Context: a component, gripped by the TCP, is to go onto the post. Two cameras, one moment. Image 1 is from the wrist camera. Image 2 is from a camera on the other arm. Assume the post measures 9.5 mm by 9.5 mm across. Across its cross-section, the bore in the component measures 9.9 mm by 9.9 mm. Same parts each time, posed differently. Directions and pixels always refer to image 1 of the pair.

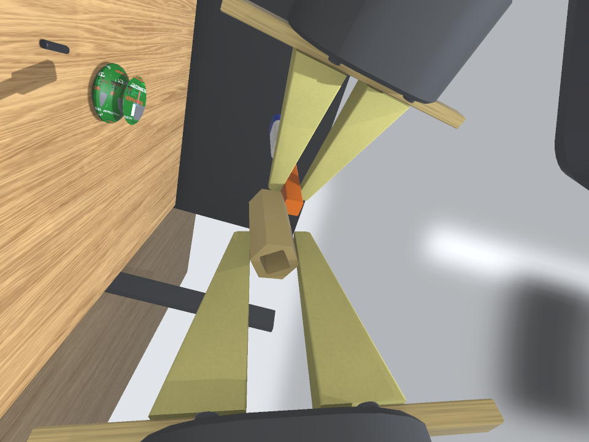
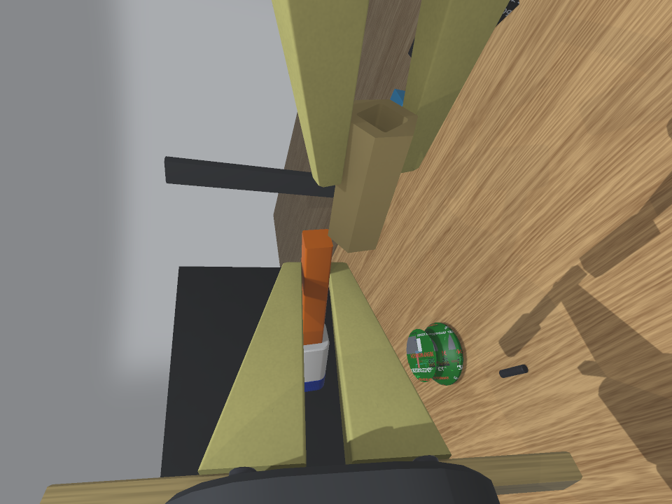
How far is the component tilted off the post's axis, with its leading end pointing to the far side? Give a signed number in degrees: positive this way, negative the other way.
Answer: 8
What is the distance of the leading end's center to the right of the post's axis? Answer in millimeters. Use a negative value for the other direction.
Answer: -12.3
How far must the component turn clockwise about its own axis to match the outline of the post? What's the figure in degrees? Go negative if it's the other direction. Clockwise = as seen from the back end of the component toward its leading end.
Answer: 34
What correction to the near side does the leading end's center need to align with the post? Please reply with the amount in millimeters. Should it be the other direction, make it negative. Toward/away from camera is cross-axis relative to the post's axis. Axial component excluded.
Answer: -4.6

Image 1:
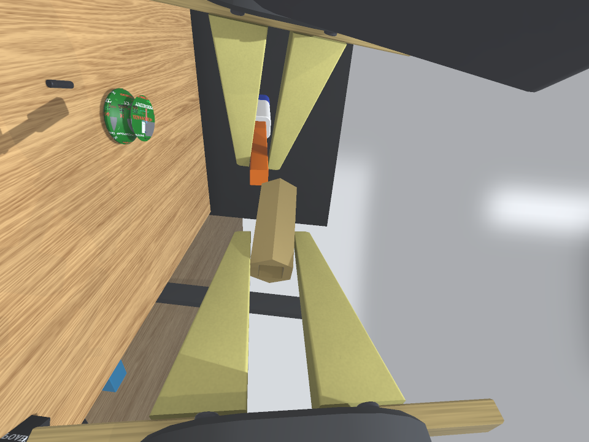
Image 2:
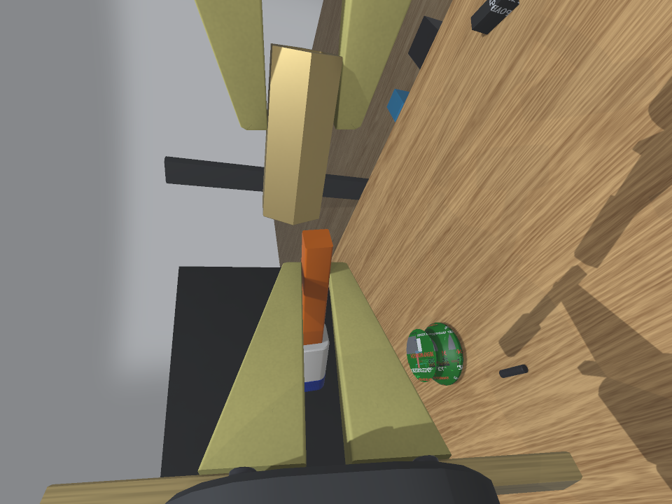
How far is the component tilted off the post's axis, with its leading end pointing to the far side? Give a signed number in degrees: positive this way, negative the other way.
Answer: -10
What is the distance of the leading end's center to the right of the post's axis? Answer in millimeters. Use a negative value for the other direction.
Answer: 9.5
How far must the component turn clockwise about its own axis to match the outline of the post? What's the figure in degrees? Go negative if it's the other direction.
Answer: -1
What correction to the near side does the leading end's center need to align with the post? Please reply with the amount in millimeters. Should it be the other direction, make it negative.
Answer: 0.2
